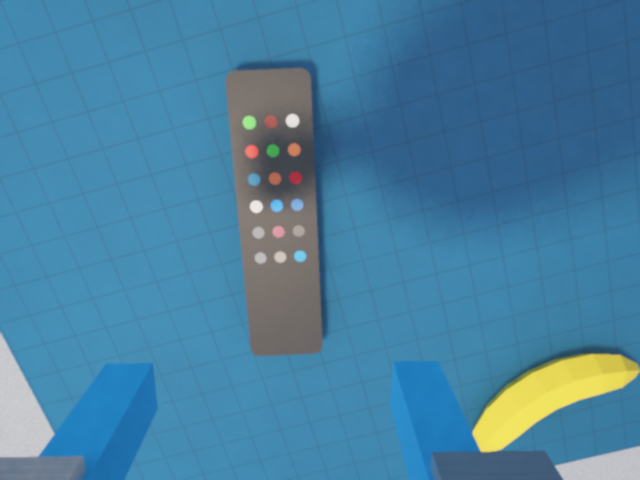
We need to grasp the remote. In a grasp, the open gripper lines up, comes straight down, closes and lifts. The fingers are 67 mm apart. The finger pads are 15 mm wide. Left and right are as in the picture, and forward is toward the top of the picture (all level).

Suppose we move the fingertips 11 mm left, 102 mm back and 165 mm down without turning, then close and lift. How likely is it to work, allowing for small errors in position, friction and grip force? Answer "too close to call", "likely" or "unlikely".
unlikely

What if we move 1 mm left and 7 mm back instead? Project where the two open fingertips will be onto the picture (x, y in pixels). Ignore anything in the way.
(153, 406) and (384, 403)

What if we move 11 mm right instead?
(193, 383) and (427, 381)

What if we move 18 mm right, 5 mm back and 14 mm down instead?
(229, 372) and (440, 371)

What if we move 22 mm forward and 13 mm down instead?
(161, 296) and (387, 295)

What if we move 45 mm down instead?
(192, 313) and (371, 312)

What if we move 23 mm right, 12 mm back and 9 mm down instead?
(243, 399) and (458, 397)

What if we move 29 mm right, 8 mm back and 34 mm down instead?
(269, 348) and (456, 347)

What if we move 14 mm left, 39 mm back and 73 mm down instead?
(182, 364) and (330, 363)
